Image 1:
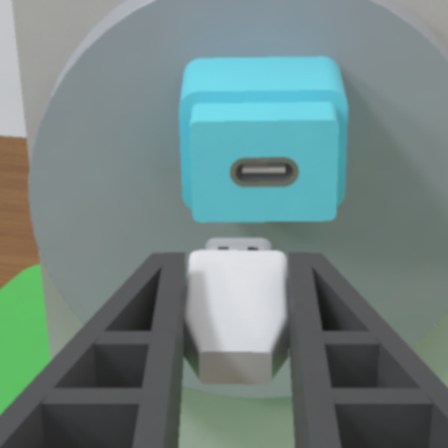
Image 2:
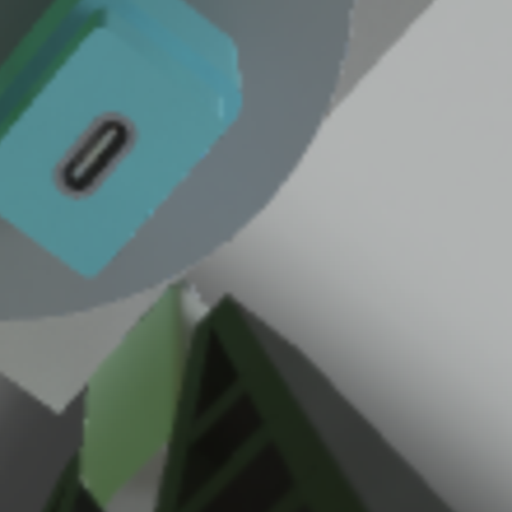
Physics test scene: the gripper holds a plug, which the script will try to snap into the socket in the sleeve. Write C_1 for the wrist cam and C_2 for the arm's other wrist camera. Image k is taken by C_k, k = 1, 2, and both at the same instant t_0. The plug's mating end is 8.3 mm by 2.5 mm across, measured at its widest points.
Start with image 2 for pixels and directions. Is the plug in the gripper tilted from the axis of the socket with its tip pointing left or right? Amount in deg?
0°
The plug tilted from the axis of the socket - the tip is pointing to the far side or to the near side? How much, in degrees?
0°
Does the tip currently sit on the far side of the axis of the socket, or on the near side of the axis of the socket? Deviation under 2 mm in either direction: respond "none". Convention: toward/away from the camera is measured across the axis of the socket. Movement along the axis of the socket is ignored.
none
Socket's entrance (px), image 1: [264, 172]
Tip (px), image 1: [238, 246]
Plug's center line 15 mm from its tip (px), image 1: [237, 304]
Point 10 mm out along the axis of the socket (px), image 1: [265, 198]
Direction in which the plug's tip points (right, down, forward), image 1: [0.01, -0.49, 0.87]
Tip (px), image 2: [159, 317]
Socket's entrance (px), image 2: [94, 155]
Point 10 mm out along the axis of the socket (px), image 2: [90, 190]
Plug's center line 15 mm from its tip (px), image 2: [158, 398]
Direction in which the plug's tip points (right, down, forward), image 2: [-0.01, -0.48, 0.88]
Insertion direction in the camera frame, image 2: [0.00, -0.49, 0.87]
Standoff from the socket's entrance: 37.6 mm
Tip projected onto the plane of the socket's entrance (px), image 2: [162, 162]
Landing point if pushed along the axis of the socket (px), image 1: [239, 137]
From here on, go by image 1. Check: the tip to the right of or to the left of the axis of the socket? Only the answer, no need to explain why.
Left
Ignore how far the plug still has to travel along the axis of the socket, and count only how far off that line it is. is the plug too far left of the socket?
yes
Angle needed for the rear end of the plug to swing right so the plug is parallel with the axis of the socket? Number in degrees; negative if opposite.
0
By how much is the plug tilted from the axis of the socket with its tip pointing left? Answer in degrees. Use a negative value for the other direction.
0
